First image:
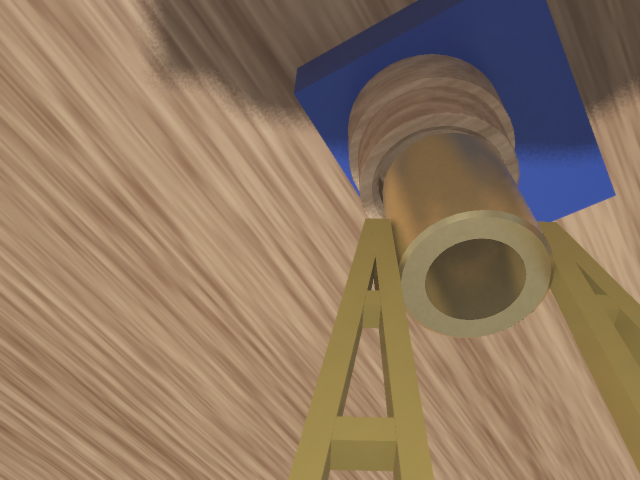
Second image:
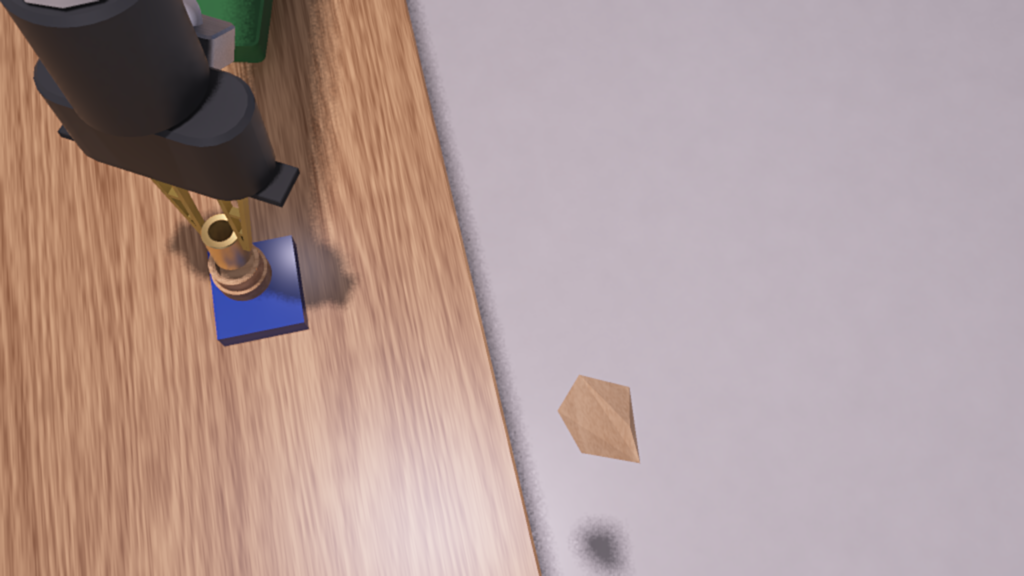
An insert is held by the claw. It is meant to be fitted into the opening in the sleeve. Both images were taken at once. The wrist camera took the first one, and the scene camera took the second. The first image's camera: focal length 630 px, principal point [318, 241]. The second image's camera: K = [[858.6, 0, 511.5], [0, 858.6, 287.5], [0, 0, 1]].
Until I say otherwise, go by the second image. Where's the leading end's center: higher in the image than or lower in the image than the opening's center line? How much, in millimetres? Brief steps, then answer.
Leading end at [232, 252], opening at [233, 261]
Gap along the axis ≈ 7.1 mm
Pushed straight in, it lands at [235, 256]
Its miss has a component of 4.3 px up in the image
Scale that way ≈ 1.39 px/mm
Offset = 4.3 / 1.39 = 3.1 mm
Final answer: 3.1 mm higher
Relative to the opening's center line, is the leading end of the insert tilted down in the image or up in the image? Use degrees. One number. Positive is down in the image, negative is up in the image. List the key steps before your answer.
Leading end at [232, 252]
30 mm back along its center line: [221, 231]
If it were straight, that would be at [219, 234]
The difference has a component of 3.2 px up in the image
At about 1.46 px/mm, that's 3.2 / 1.46 = 2.2 mm
Its tail end leans asin(2.2 / 30) = 4° that way, so its leading end points down in the image
Final answer: 4
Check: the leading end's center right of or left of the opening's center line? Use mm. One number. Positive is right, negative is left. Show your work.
Leading end at [232, 252], opening at [233, 261]
Gap along the axis ≈ 7.1 mm
Pushed straight in, it lands at [235, 256]
Its miss has a component of 1.5 px right
Scale that way ≈ 1.5 px/mm
Offset = 1.5 / 1.5 = 1.0 mm
Final answer: 1.0
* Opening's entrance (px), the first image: [438, 186]
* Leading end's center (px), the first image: [445, 191]
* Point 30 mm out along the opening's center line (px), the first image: [461, 276]
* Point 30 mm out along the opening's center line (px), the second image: [220, 243]
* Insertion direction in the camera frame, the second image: [-0.02, 0.35, 0.94]
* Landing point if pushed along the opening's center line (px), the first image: [440, 173]
